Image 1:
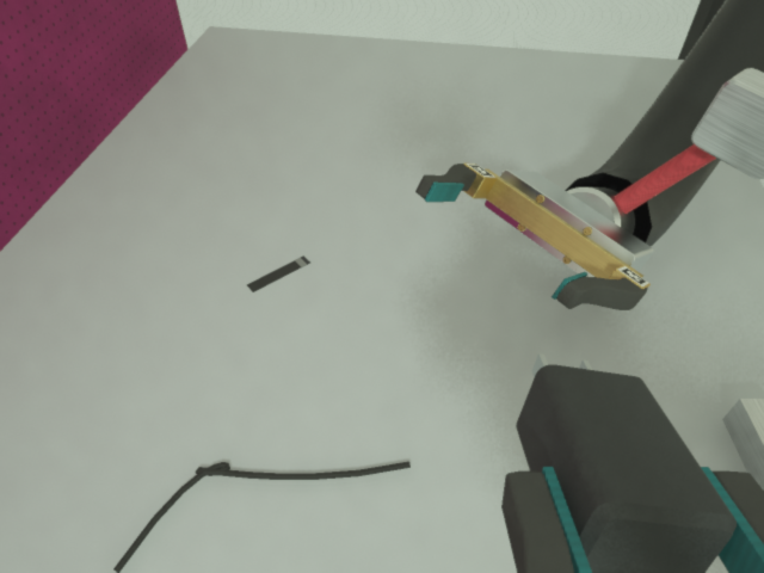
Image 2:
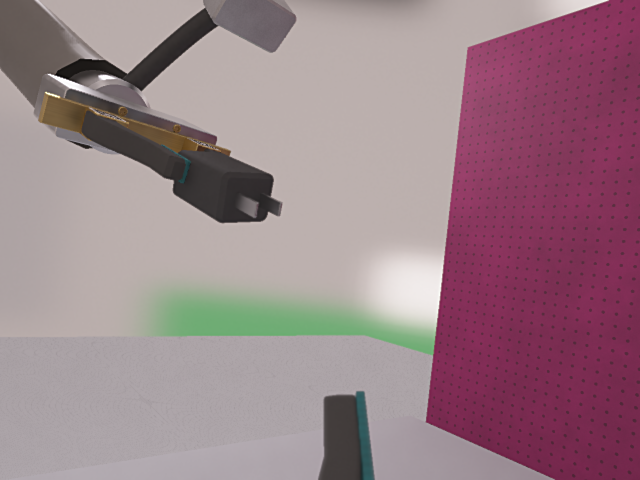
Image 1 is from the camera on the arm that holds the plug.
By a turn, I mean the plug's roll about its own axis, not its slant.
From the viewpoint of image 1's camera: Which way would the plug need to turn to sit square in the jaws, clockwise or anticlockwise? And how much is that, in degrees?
Anticlockwise, 10°
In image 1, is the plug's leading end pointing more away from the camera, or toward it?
Away
